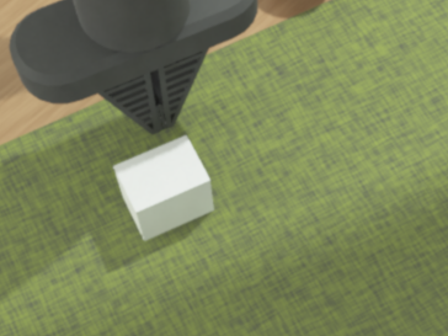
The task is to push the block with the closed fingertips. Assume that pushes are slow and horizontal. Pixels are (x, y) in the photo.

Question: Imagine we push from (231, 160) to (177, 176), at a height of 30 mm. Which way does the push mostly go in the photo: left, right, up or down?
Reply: left

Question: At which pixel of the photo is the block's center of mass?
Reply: (165, 188)

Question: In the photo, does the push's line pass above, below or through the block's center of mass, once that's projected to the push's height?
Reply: Through it

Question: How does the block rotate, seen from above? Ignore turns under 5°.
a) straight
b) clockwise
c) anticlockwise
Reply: a
